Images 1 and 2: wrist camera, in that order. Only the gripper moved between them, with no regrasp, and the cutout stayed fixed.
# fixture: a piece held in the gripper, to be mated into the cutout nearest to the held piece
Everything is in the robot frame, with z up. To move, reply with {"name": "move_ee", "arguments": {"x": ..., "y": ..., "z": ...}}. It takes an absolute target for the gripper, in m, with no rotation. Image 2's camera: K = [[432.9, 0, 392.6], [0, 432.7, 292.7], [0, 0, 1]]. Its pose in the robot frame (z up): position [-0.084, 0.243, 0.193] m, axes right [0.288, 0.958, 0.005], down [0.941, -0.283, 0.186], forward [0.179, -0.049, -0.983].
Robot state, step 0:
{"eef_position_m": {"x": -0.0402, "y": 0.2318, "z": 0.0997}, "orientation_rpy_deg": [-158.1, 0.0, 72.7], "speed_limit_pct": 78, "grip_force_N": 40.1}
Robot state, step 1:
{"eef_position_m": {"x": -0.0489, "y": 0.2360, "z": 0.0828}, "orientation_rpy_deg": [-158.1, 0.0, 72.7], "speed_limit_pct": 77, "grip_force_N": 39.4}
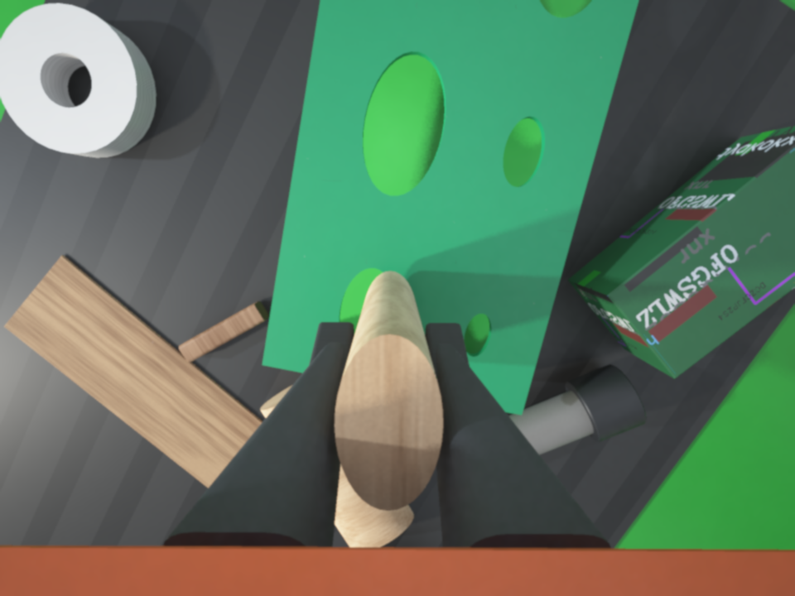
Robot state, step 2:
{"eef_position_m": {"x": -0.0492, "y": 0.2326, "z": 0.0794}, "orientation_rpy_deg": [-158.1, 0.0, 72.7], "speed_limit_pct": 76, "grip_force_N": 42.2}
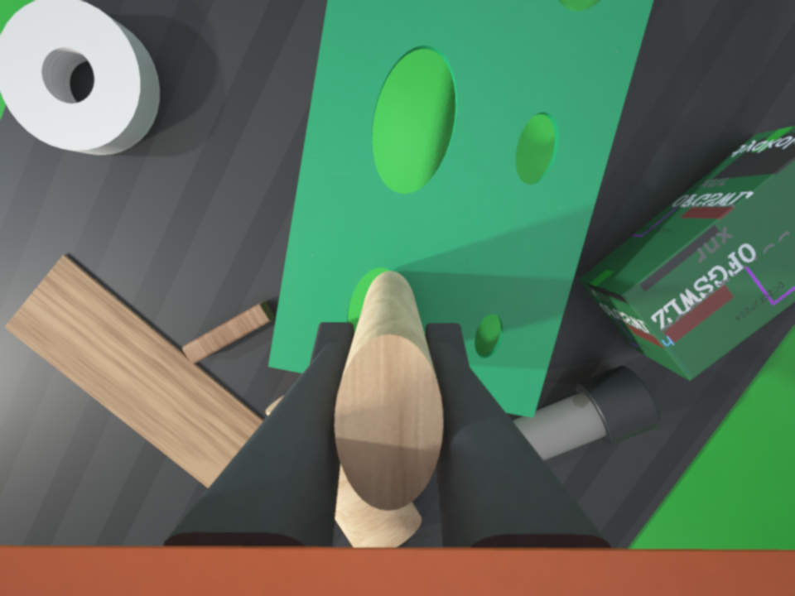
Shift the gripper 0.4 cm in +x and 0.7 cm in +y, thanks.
{"name": "move_ee", "arguments": {"x": -0.0452, "y": 0.2396, "z": 0.0794}}
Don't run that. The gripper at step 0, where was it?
{"x": -0.0402, "y": 0.2318, "z": 0.0997}
